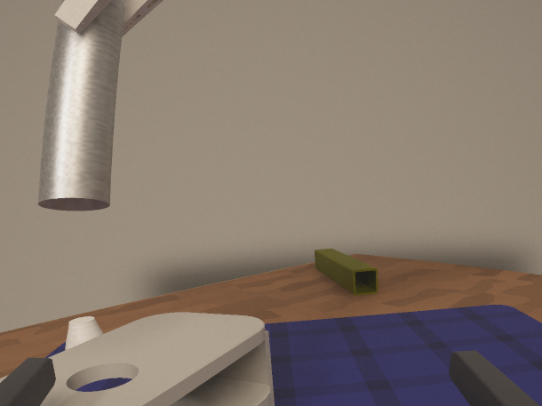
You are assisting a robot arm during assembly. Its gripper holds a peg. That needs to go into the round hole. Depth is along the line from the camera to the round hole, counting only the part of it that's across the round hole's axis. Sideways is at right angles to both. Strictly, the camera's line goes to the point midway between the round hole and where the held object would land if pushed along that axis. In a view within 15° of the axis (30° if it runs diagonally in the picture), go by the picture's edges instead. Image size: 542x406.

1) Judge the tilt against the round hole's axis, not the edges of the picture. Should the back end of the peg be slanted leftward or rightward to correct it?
It should be slanted leftward.

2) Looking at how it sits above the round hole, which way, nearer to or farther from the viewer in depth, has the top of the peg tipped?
Away from the viewer
